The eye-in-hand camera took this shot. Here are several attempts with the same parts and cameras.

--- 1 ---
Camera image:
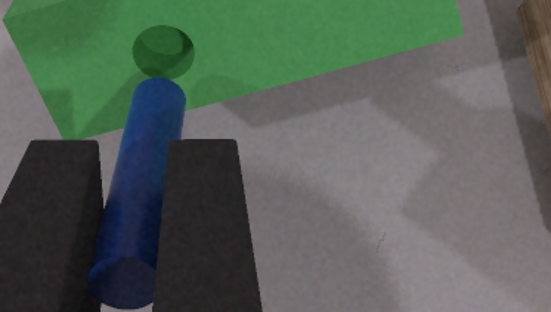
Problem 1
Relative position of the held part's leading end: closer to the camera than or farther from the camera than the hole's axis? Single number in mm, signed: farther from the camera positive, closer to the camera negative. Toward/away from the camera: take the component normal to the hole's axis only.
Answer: 4.6
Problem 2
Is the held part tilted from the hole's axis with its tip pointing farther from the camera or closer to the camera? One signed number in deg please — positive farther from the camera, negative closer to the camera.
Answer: -2
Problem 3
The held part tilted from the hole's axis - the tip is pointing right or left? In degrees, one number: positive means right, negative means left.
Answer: 1
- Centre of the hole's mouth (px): [163, 53]

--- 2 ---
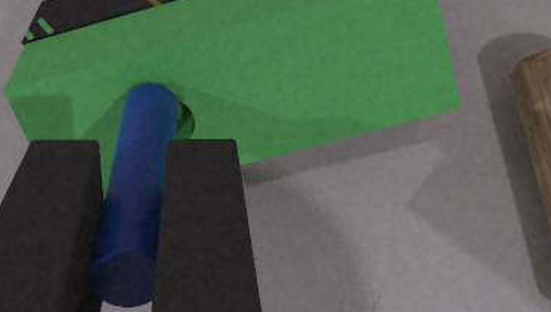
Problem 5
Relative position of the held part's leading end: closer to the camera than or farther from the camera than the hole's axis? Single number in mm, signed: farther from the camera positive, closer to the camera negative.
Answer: -3.9
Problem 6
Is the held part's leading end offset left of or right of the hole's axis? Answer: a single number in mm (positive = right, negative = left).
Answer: -2.2
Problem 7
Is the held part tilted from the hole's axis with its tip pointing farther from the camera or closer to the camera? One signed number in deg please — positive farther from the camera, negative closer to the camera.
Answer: 0
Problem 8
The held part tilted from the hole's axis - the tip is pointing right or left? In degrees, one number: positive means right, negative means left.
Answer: 0
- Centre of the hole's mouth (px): [163, 123]

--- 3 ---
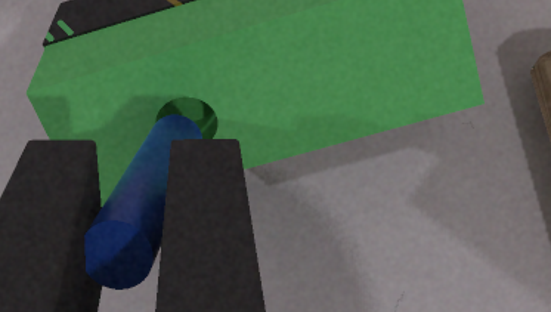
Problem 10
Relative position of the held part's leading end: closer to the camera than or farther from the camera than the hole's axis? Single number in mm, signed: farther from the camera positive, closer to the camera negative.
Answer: 1.4
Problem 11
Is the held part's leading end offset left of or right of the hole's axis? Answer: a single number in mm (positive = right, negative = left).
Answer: -1.4
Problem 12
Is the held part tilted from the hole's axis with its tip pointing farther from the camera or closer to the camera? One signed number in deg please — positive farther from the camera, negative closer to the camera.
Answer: 13
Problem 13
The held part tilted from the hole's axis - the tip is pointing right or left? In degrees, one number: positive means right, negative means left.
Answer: 9
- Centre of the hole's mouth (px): [186, 123]

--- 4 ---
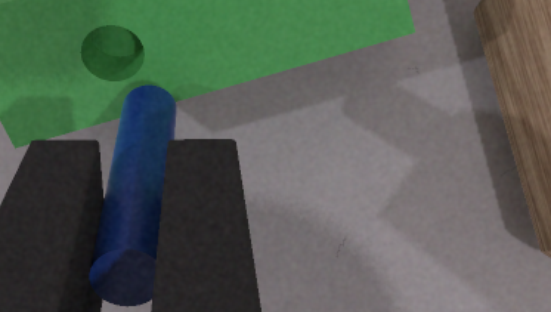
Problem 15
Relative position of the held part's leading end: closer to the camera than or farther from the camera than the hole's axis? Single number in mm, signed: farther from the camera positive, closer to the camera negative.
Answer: 5.6
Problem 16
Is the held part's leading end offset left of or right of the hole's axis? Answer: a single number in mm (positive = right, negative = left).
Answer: 6.9
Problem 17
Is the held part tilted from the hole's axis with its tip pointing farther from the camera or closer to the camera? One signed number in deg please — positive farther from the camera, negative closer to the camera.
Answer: 1
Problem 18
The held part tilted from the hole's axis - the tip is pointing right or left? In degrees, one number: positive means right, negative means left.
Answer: 0
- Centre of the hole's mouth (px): [112, 53]

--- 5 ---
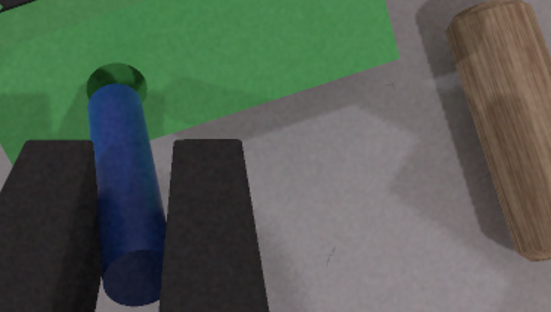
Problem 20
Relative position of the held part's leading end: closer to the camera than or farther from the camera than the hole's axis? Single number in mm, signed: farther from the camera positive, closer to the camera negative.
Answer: -1.3
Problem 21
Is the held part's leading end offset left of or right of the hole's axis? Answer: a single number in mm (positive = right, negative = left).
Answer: -0.1
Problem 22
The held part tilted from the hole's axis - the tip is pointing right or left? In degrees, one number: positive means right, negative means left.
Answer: -6
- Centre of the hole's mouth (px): [117, 89]

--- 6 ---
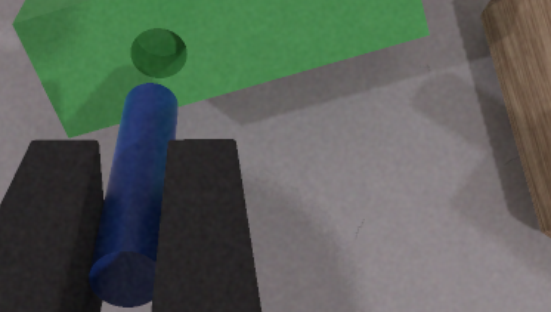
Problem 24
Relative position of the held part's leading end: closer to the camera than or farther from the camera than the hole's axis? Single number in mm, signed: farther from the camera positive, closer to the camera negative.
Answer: 0.0
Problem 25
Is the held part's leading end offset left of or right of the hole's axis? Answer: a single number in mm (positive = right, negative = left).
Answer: 0.0
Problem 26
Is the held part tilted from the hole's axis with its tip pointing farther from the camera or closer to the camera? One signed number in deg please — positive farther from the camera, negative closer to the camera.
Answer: 0
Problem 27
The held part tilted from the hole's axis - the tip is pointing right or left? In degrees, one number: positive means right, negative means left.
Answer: 0
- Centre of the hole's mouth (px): [158, 53]
